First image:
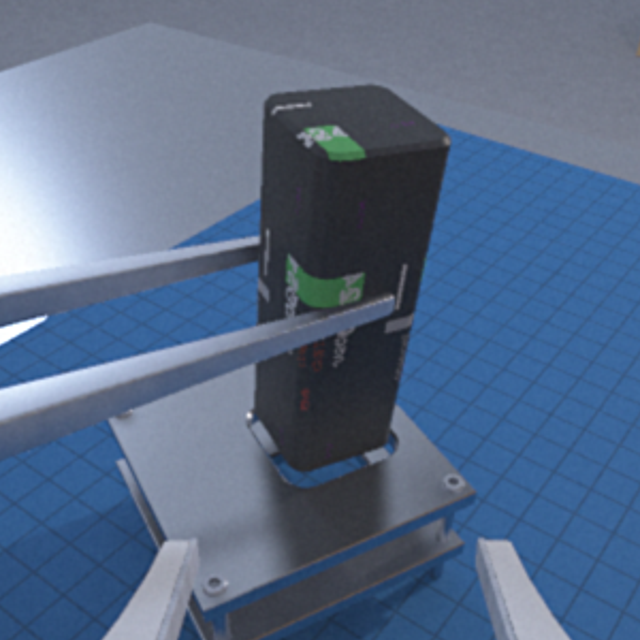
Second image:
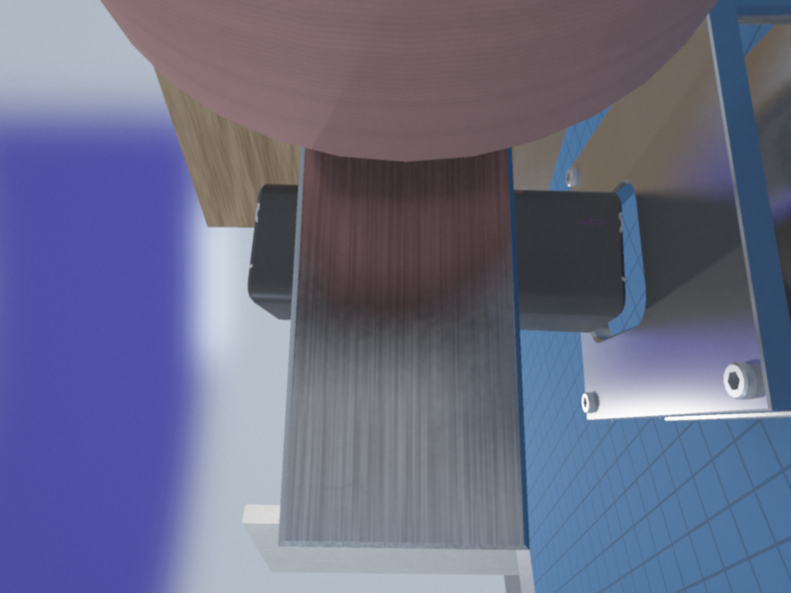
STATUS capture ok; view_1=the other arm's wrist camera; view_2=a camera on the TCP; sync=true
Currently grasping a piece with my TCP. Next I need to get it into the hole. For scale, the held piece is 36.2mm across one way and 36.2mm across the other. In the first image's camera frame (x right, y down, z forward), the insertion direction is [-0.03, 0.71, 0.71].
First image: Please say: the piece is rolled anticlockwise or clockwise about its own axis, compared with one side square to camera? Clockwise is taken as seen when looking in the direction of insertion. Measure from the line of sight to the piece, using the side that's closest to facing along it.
Anticlockwise
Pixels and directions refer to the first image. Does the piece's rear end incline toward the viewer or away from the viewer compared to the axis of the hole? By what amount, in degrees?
1 degree toward
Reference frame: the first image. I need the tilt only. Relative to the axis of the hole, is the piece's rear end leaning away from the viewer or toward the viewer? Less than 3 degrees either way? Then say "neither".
neither
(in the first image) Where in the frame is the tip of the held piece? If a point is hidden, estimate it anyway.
(320, 426)
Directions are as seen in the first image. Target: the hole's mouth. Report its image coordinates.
(321, 430)
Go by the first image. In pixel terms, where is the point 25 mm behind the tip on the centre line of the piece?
(326, 368)
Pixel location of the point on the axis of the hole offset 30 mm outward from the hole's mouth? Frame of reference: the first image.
(322, 359)
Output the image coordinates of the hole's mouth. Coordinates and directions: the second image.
(609, 266)
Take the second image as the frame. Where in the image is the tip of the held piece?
(604, 266)
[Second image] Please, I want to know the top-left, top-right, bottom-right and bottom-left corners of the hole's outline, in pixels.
(631, 173), (646, 318), (591, 343), (582, 227)
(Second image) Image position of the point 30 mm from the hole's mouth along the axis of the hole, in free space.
(510, 265)
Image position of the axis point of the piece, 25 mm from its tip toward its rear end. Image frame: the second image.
(519, 263)
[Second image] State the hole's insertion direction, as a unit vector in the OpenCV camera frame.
[1.00, 0.01, 0.00]
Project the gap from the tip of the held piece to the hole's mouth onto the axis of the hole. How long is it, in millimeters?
1.8 mm
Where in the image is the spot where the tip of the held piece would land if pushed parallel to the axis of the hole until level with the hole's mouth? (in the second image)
(610, 266)
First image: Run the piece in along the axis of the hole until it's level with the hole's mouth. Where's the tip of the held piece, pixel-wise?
(319, 430)
